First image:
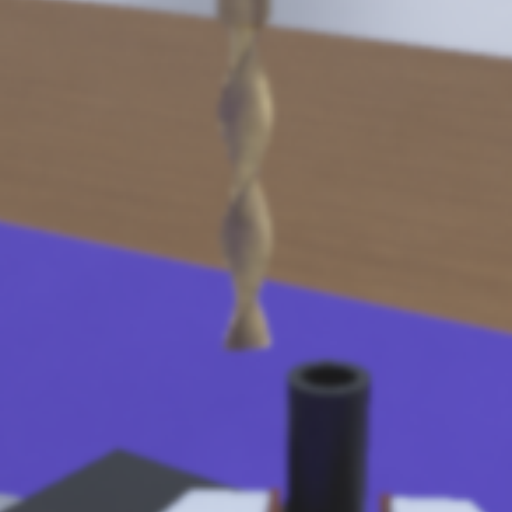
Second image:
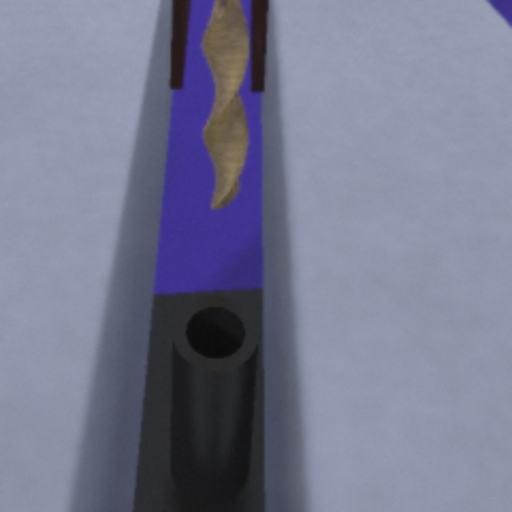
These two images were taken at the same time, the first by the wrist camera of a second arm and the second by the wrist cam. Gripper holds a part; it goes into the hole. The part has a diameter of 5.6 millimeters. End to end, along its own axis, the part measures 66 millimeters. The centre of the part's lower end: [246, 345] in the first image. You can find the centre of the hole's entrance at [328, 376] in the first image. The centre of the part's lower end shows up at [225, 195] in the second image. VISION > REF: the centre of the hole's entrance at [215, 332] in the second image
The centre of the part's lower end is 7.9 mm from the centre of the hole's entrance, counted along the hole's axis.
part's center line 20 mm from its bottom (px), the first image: [244, 176]
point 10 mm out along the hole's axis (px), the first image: [330, 298]
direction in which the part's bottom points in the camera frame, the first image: [-0.01, 0.88, 0.48]
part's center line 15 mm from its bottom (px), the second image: [225, 102]
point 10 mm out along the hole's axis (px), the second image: [218, 275]
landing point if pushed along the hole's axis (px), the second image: [223, 238]
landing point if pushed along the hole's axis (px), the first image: [246, 409]

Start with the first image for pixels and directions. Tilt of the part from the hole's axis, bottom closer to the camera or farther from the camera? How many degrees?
3° farther

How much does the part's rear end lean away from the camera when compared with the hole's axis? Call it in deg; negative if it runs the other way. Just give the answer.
-3

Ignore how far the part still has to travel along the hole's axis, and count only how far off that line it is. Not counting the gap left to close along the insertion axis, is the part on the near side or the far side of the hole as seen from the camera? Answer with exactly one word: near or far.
near
